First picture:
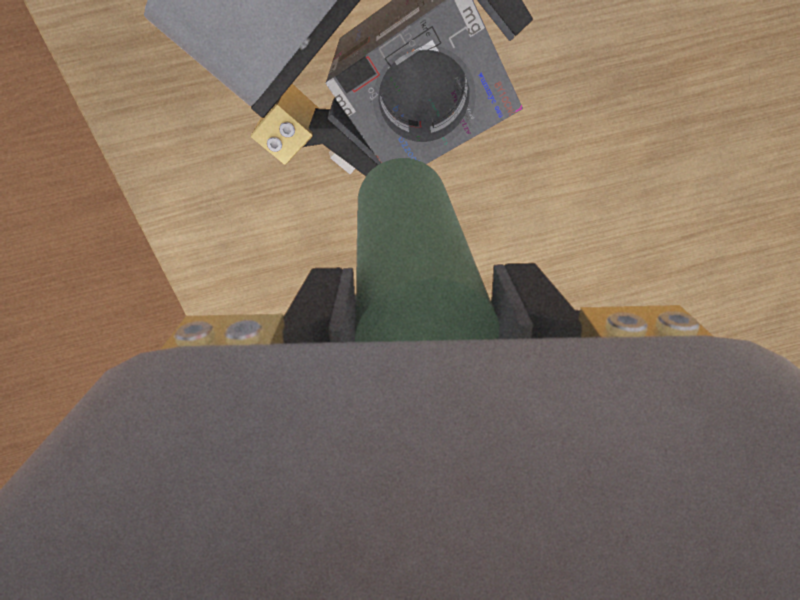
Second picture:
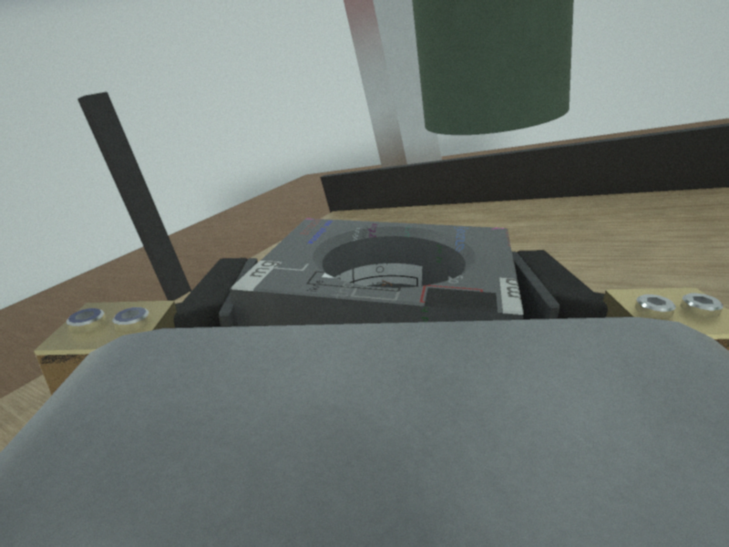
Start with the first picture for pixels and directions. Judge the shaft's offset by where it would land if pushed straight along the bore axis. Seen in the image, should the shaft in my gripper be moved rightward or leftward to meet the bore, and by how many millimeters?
Rightward, 10.1 mm
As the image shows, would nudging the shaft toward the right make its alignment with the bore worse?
No
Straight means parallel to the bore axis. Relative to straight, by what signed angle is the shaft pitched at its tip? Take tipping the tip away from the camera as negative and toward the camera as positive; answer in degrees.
-8°
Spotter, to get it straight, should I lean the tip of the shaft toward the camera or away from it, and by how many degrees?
Toward the camera, 8°
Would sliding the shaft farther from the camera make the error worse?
Yes
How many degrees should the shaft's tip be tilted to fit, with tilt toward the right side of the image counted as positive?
4°
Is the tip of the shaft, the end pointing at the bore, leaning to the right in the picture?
No
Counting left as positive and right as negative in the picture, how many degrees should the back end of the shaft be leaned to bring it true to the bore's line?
4°
